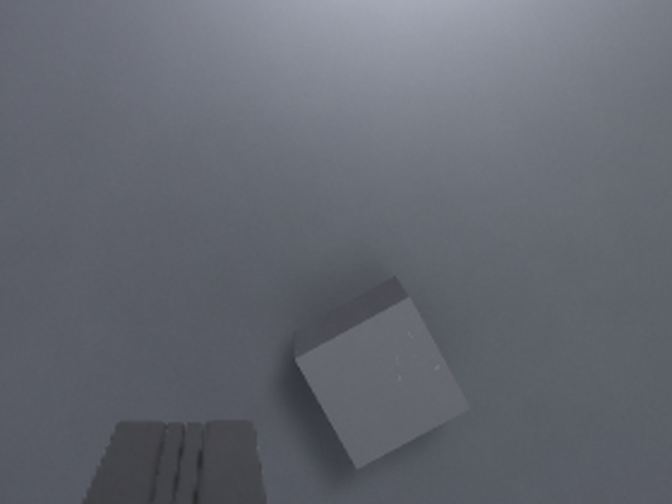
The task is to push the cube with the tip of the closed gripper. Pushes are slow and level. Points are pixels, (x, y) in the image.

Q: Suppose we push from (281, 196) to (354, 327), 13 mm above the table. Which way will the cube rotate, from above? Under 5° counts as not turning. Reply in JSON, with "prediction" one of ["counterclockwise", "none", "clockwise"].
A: {"prediction": "none"}

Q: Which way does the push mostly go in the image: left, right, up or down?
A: down
